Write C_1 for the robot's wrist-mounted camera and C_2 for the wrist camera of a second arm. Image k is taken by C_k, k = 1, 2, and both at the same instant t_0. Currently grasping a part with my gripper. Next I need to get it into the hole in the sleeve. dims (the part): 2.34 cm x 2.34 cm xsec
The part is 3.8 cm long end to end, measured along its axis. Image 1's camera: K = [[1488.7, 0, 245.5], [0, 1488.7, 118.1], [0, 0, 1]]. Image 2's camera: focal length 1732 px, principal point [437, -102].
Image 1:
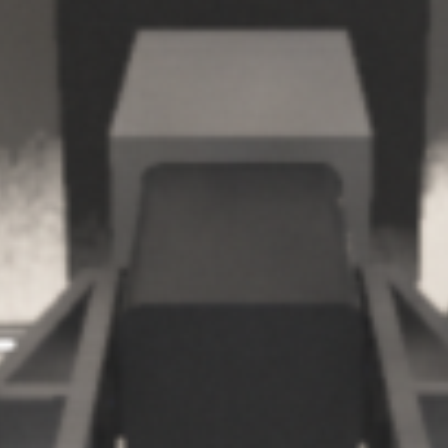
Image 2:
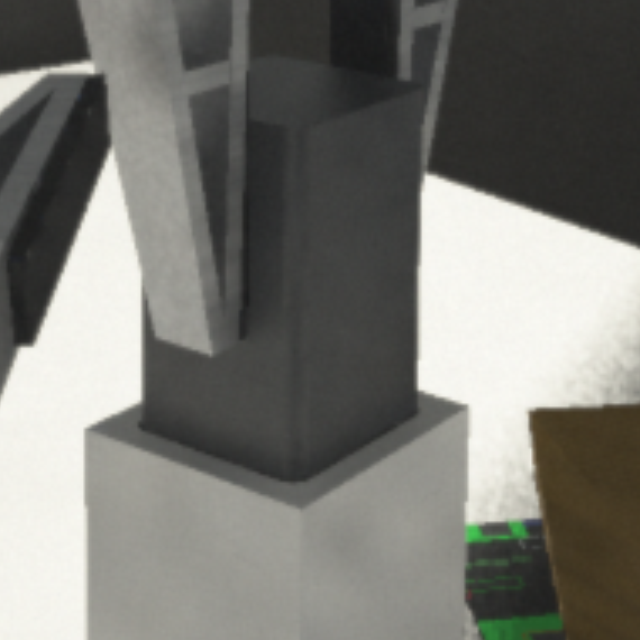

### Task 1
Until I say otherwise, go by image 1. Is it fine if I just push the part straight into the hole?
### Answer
Yes. It's lined up and straight, so push it straight in.
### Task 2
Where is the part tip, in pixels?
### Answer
[240, 257]
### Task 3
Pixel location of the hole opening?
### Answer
[241, 256]
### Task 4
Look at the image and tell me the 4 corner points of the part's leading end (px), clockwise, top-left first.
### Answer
[141, 166], [339, 165], [336, 343], [146, 345]
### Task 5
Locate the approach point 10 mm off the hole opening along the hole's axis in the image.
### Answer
[240, 291]
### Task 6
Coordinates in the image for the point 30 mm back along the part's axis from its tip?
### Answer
[241, 375]
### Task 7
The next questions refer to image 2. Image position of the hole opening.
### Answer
[281, 416]
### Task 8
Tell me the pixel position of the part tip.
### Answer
[281, 414]
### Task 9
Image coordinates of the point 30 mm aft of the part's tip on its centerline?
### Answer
[282, 158]
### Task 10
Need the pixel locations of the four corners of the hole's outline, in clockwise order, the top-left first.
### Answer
[128, 425], [268, 357], [429, 408], [296, 487]
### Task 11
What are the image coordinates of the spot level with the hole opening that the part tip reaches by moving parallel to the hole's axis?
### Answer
[281, 416]
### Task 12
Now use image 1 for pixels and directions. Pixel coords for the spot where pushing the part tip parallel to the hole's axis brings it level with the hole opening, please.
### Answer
[241, 256]
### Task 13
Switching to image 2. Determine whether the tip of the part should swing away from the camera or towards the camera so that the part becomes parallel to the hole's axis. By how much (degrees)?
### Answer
0°
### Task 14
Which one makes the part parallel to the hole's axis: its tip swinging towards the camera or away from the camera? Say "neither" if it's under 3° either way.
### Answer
neither
